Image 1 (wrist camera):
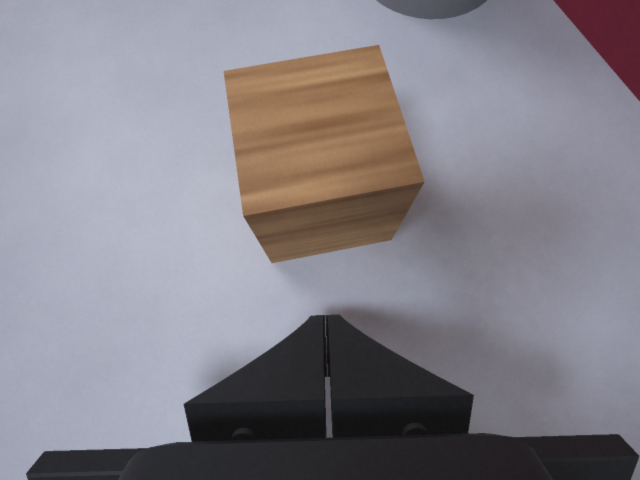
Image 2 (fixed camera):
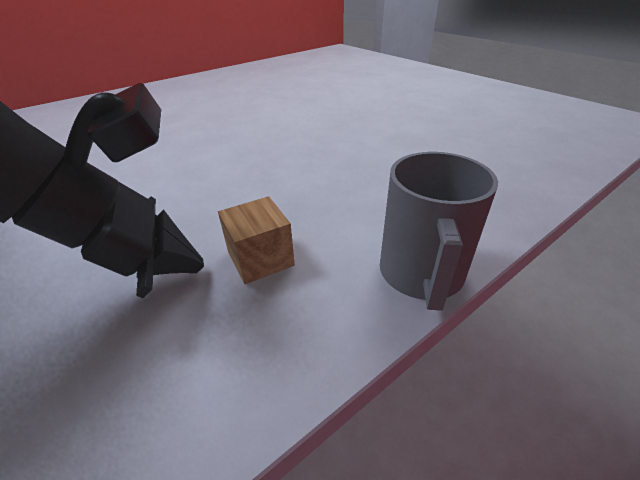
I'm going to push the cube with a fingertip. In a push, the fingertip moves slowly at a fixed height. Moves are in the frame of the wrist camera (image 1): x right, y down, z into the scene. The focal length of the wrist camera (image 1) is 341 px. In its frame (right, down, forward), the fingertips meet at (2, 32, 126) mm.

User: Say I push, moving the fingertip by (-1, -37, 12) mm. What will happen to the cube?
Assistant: It slides along with almost no turn.

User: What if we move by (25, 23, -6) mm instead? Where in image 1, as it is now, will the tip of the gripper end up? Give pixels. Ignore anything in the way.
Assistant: (398, 396)

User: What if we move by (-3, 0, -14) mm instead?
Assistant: (318, 337)

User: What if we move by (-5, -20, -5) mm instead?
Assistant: (310, 275)

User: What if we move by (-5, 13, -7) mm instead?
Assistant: (311, 370)
